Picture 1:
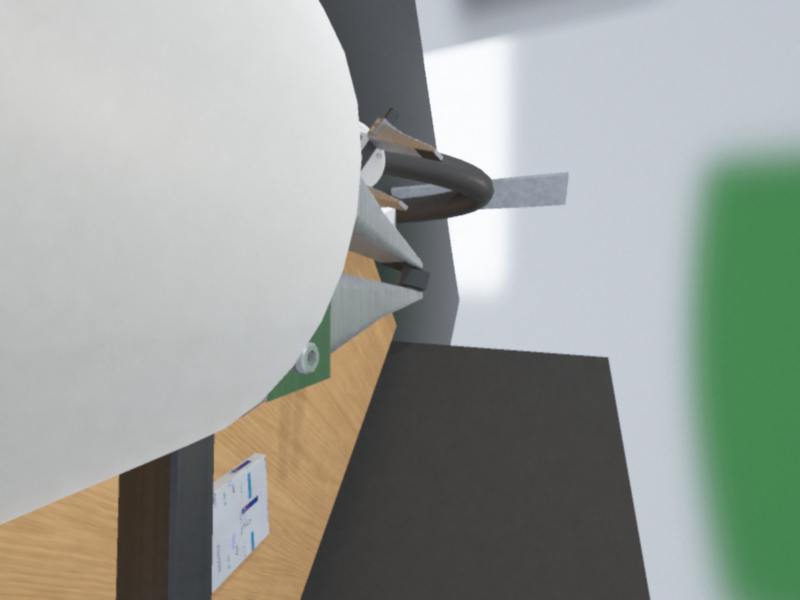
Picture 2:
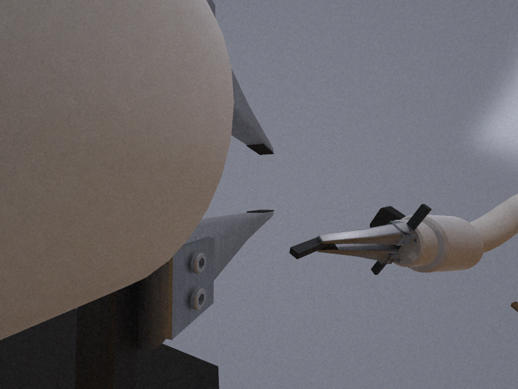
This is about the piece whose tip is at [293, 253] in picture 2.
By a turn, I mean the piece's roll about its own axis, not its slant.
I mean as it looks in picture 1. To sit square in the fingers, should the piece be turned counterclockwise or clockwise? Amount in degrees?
counterclockwise, 13°
